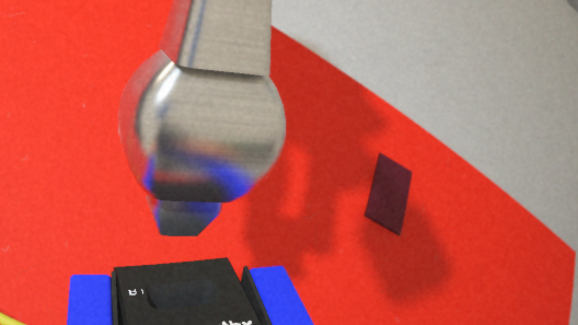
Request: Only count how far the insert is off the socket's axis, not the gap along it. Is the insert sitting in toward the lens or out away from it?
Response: out
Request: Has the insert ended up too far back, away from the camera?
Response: Yes
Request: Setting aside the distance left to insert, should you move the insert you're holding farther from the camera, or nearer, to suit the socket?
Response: Nearer
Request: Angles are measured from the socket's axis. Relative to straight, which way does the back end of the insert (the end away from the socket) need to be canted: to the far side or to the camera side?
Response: Camera side
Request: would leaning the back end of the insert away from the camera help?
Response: no
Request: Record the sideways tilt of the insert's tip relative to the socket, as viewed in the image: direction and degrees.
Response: Left, 6°
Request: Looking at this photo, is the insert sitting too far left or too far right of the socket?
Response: It's sitting too far left.
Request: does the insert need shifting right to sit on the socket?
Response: yes
